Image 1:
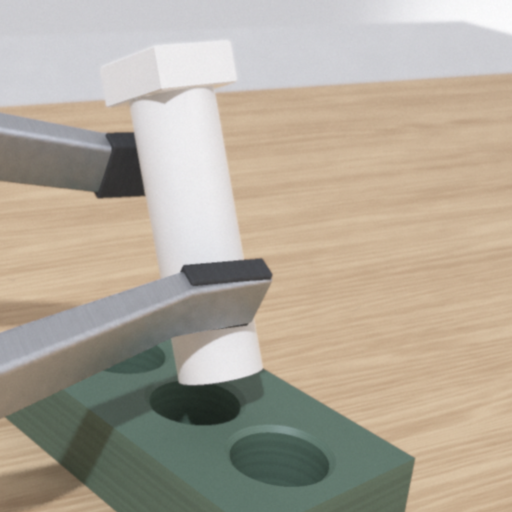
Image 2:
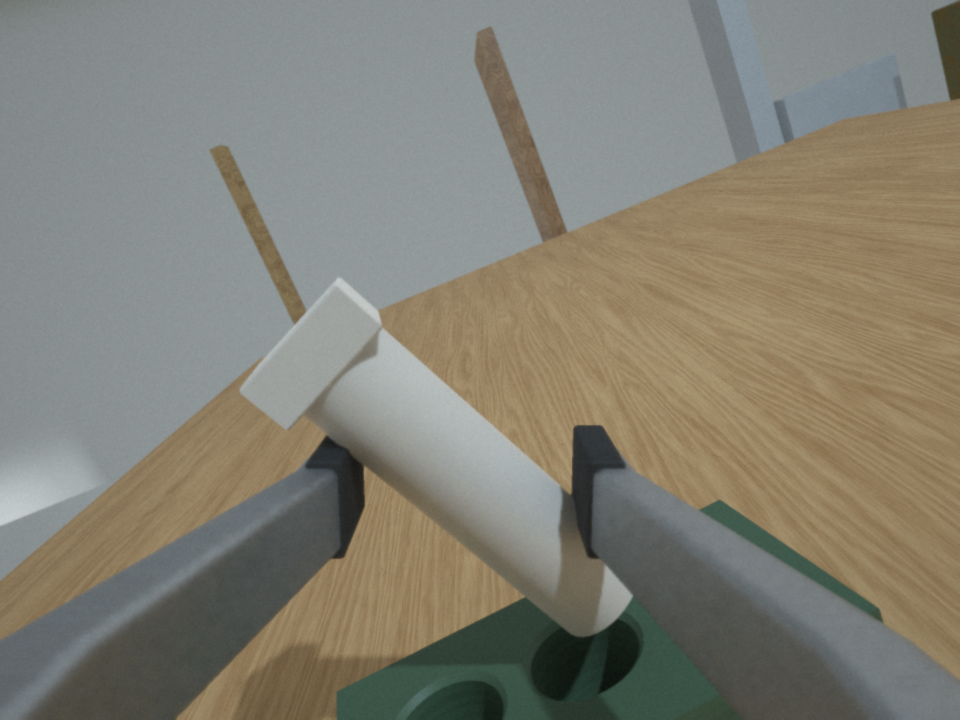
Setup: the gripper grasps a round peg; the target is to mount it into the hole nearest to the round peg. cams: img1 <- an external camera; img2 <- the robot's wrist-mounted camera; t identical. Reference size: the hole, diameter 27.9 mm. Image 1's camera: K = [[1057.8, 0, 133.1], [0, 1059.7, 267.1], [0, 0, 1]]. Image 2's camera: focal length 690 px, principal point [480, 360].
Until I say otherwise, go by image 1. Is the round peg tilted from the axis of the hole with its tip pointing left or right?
Right
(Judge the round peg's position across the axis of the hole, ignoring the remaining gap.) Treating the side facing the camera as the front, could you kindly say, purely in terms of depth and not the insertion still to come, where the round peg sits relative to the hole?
In front of it
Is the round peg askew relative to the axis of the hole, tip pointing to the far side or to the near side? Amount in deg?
18.6 degrees to the near side
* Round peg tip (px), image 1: [220, 374]
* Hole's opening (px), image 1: [195, 398]
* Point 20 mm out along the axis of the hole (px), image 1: [201, 339]
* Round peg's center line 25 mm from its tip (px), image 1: [205, 289]
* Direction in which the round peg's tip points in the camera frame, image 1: [0.18, 0.98, 0.06]
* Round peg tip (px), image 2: [599, 589]
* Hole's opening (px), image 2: [581, 650]
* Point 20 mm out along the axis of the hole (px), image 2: [552, 583]
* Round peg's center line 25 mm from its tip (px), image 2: [526, 527]
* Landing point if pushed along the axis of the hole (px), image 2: [617, 632]
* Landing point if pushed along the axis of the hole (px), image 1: [216, 412]
